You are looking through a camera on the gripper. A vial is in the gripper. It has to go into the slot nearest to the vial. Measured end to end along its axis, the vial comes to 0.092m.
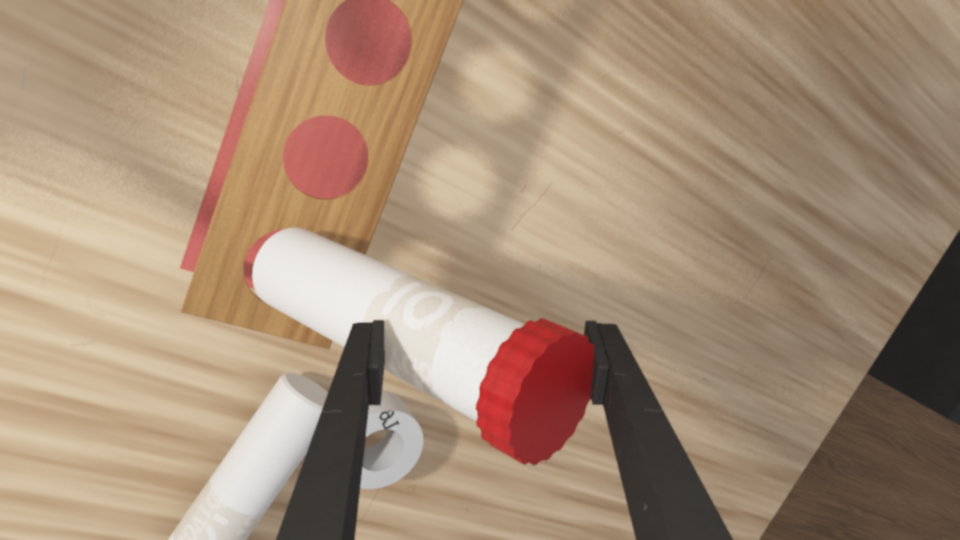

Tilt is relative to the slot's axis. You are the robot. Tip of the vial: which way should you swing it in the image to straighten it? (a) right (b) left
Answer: a
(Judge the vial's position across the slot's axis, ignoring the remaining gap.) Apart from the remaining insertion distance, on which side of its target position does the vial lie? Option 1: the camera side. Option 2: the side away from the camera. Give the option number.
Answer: 1
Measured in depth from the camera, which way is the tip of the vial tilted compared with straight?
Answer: Toward the camera
